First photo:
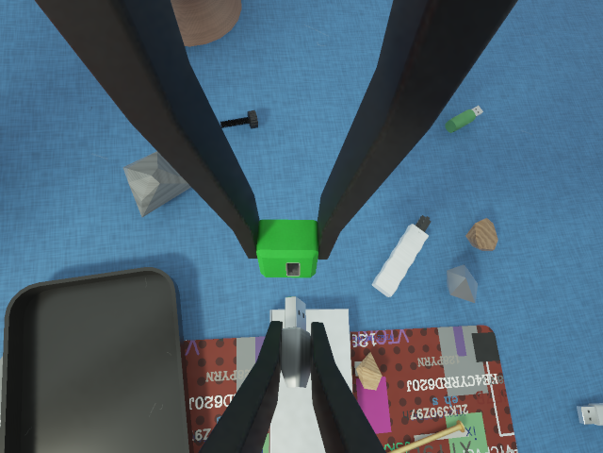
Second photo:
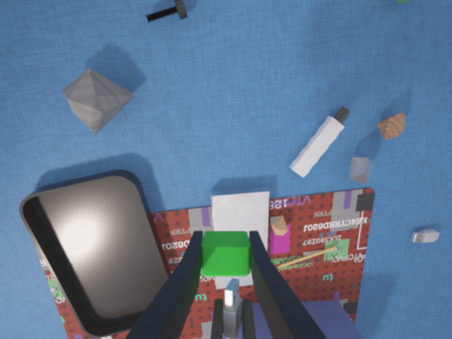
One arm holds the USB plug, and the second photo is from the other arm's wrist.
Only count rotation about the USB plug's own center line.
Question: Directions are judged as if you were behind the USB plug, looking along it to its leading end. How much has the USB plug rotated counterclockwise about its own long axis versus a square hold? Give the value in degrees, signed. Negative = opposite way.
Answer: 21
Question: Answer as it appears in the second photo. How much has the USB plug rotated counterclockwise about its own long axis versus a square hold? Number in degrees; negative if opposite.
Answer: -21
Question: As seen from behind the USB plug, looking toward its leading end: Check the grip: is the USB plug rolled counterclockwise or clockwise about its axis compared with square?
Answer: counterclockwise
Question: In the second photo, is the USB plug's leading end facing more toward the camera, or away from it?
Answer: toward
